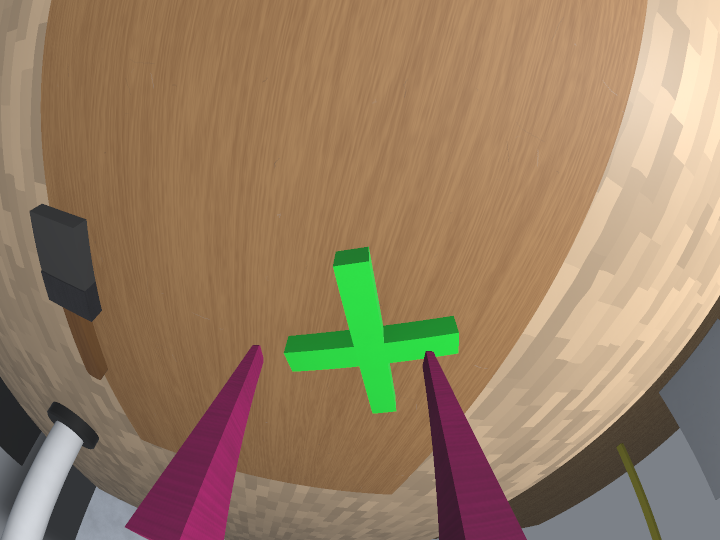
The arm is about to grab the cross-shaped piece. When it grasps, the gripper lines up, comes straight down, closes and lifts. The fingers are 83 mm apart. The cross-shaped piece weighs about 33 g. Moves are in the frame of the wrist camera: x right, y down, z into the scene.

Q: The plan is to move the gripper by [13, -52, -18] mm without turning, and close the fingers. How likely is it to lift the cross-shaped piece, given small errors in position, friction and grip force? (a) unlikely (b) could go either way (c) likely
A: c

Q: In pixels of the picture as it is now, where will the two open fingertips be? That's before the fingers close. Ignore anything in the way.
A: [274, 248] and [461, 253]
